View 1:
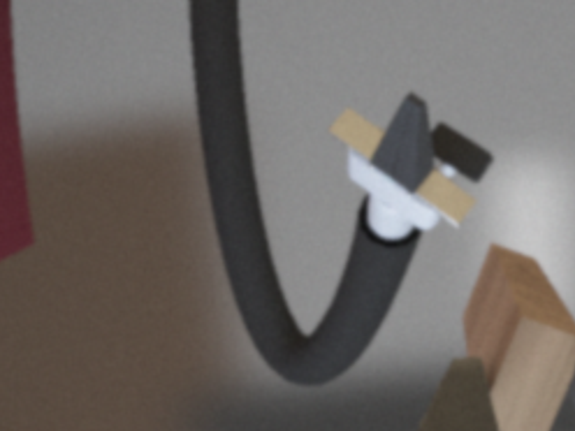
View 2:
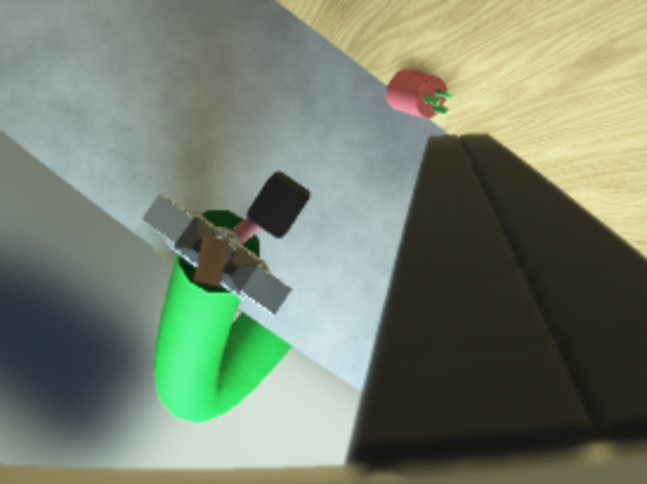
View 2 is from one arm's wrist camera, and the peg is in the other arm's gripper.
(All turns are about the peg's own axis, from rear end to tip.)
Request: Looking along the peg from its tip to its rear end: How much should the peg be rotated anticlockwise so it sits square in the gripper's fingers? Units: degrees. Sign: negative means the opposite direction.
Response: -23

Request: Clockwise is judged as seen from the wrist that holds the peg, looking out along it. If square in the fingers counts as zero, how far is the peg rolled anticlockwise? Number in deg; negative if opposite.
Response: -23

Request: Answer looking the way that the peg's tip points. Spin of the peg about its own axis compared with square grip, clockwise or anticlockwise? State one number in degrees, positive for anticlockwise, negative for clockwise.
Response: -23
